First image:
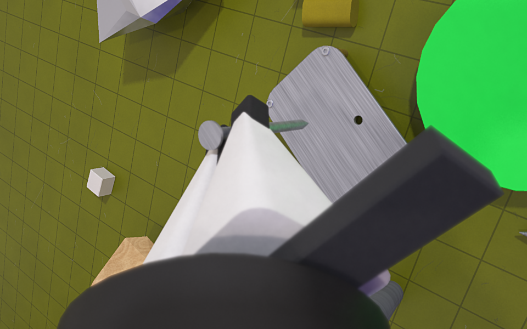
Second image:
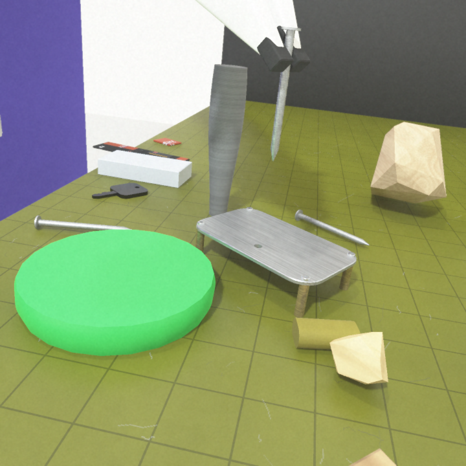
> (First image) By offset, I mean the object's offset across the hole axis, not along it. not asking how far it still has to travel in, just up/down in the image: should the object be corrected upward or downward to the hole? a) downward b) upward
a
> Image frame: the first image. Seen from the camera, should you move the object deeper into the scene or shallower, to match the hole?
Shallower
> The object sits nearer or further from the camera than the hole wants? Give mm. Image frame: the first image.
Further, 1 mm.
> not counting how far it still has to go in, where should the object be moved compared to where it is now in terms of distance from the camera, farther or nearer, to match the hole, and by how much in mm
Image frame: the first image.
nearer, 1 mm
